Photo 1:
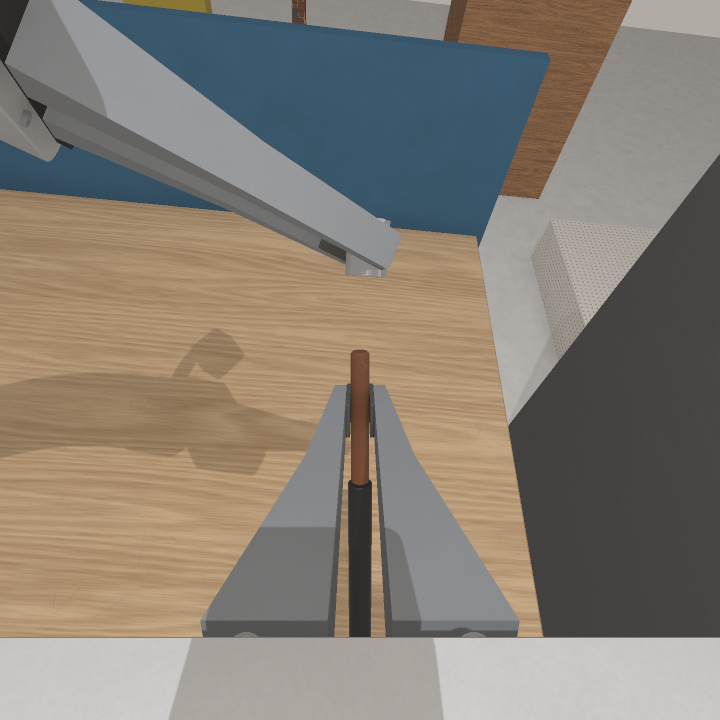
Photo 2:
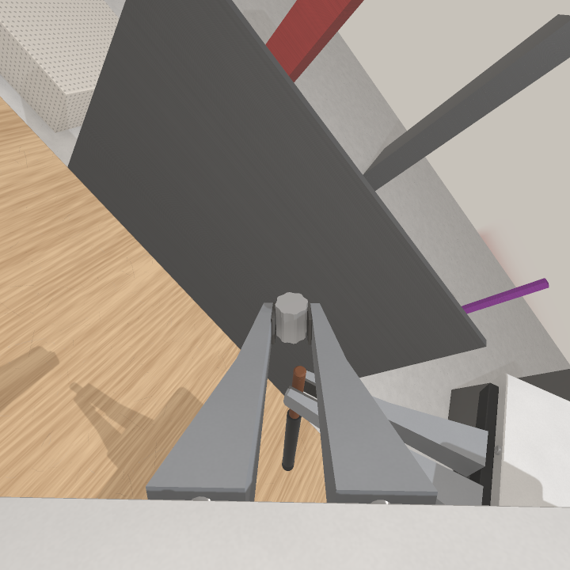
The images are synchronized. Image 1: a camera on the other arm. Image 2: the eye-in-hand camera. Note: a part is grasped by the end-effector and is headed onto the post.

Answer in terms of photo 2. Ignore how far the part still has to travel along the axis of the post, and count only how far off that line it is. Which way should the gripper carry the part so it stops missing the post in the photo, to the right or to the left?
It should carry it to the right.
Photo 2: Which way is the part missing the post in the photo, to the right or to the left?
It's missing it to the left.
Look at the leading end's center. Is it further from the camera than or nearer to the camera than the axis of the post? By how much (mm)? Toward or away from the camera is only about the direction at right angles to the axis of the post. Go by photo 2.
4.8 mm further
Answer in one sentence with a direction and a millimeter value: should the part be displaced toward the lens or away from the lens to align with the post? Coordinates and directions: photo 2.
It should be displaced 4.8 mm toward the lens.
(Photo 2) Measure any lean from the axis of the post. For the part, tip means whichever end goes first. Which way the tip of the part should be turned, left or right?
It should be turned to the left.
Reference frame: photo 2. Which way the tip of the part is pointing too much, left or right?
It points too much to the right.
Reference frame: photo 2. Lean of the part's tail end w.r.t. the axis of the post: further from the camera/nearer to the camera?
further
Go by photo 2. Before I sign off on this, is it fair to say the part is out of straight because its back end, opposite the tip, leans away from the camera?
Yes
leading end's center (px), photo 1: (365, 276)
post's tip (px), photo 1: (360, 351)
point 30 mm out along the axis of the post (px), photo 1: (360, 271)
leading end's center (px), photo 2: (291, 332)
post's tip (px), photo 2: (299, 370)
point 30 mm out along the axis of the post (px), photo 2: (304, 338)
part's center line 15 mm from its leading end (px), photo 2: (291, 311)
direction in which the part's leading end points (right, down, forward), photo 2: [0.01, 0.77, 0.64]
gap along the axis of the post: 27.6 mm
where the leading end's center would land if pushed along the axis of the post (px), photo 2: (289, 361)
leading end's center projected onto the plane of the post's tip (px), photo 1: (365, 346)
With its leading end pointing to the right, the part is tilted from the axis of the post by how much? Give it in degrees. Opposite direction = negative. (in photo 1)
-4
